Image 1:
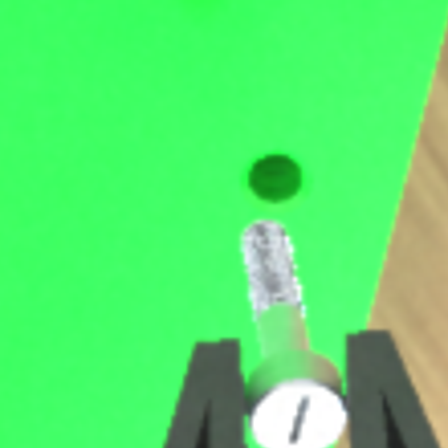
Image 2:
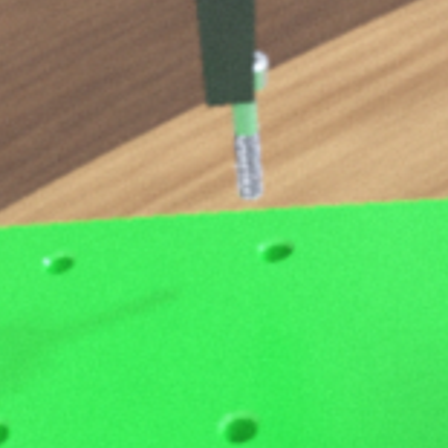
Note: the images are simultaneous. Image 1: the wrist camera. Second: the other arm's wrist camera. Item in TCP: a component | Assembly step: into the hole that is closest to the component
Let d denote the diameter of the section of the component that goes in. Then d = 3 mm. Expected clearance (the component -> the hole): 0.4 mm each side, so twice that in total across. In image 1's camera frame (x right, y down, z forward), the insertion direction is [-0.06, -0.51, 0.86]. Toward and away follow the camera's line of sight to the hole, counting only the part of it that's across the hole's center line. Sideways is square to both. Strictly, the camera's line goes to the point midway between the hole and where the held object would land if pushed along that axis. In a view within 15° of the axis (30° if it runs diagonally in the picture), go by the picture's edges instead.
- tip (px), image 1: (264, 237)
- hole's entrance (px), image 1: (276, 181)
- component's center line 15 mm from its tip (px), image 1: (293, 390)
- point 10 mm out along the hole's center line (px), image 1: (286, 254)
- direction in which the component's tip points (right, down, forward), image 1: [-0.11, -0.61, 0.79]
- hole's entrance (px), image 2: (275, 249)
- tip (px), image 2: (250, 193)
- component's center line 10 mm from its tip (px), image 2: (245, 119)
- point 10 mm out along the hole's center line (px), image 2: (261, 185)
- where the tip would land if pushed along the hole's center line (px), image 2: (265, 258)
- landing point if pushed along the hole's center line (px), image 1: (255, 164)
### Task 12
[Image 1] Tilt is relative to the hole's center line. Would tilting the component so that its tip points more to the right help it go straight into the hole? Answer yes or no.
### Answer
yes
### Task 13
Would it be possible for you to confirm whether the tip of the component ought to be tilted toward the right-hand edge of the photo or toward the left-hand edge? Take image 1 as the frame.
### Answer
It ought to be tilted toward the right-hand edge.
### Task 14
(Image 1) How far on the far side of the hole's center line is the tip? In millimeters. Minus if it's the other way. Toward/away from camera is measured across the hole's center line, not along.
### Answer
-1.5
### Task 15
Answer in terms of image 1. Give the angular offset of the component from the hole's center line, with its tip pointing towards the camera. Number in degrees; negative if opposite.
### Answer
7
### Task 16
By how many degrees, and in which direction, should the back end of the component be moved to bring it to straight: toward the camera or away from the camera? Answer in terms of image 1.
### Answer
7°, toward the camera
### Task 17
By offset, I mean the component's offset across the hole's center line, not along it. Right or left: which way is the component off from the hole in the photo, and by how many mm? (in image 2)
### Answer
Left, 1.5 mm
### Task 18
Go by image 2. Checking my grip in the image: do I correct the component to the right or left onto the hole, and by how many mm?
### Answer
Right, 1.5 mm
